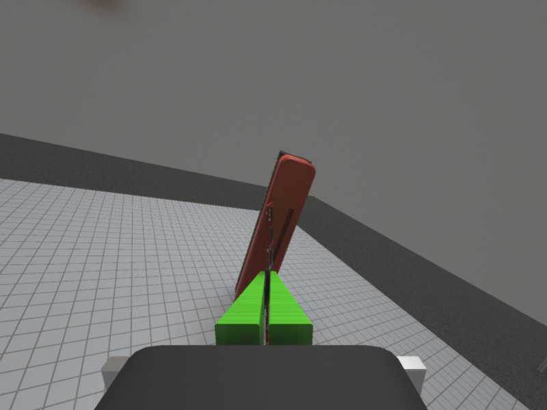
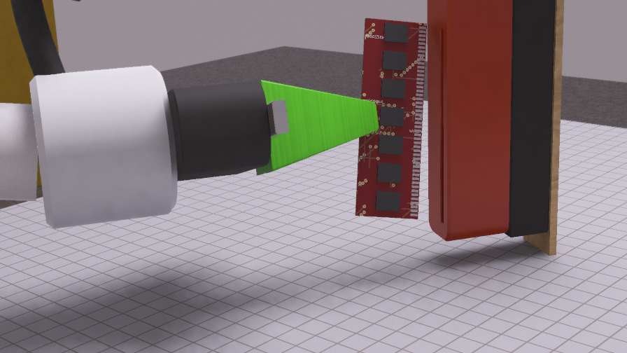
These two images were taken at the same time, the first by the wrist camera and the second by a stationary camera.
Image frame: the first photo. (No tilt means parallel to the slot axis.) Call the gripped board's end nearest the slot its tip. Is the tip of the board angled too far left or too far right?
Too far right
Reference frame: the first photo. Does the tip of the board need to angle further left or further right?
Further left
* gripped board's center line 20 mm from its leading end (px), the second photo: [383, 118]
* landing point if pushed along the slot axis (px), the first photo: [271, 260]
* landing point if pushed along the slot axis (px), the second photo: [440, 118]
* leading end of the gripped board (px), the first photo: [271, 267]
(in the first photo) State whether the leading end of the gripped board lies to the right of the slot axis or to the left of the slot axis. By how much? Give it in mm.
0 mm
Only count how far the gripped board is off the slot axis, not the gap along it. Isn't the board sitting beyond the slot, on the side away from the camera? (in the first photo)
No
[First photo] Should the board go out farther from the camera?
Yes
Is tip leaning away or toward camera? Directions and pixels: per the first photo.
away
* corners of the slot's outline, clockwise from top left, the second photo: [440, 31], [442, 32], [443, 221], [440, 219]
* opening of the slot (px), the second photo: [441, 128]
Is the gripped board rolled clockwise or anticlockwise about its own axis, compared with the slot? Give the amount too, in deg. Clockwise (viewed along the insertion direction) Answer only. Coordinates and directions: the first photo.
anticlockwise, 18 degrees
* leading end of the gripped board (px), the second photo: [422, 121]
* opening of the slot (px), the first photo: [271, 265]
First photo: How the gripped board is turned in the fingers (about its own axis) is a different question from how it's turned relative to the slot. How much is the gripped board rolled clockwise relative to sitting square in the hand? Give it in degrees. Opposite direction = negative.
0
